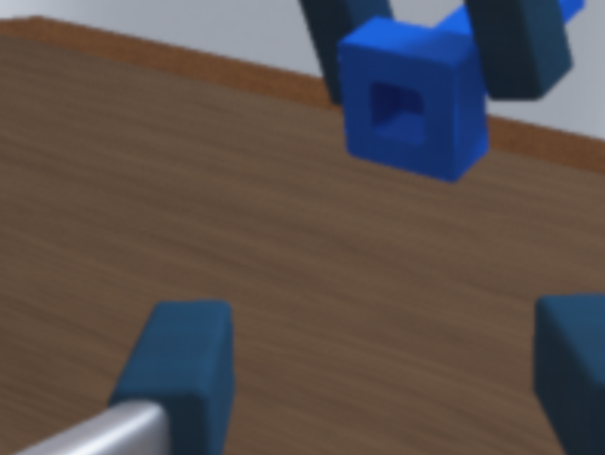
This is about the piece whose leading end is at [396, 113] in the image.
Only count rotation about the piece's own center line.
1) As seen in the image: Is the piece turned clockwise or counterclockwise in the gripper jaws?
clockwise
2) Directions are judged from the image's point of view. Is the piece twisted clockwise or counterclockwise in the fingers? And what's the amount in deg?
clockwise, 14°
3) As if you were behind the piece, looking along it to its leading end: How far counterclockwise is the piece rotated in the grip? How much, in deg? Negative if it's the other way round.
+14
